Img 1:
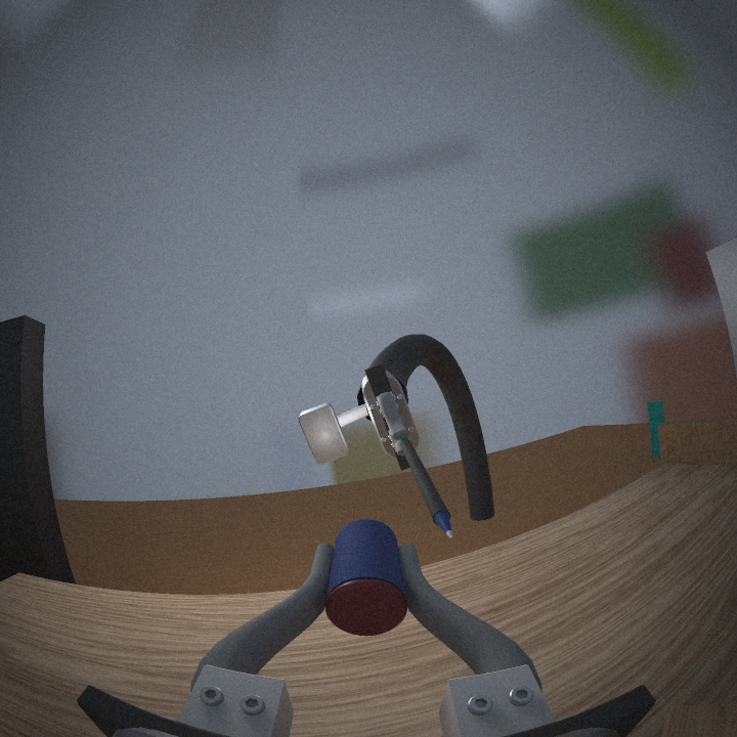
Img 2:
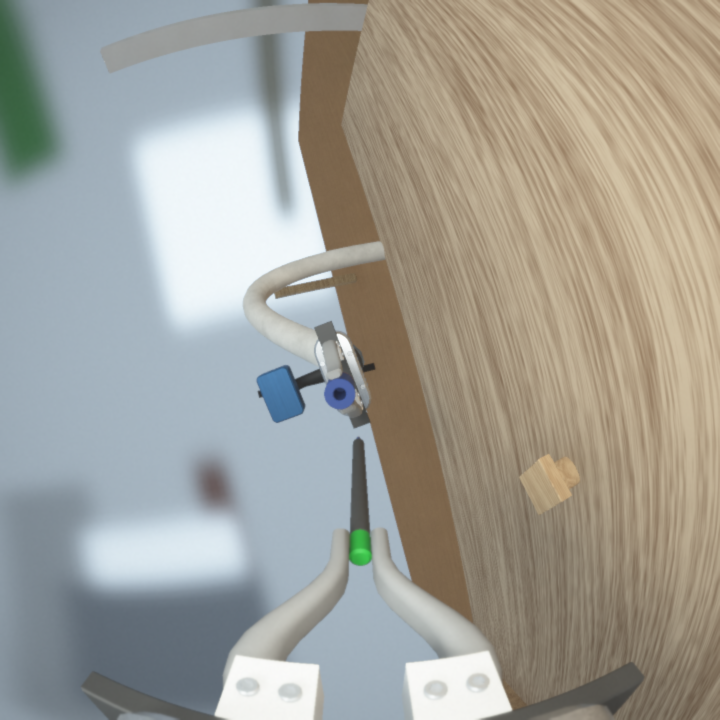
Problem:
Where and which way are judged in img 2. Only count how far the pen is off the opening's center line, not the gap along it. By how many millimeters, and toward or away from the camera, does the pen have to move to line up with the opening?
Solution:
29 mm toward the camera.
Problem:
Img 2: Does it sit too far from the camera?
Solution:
Yes.
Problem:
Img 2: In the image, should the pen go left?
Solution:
Yes
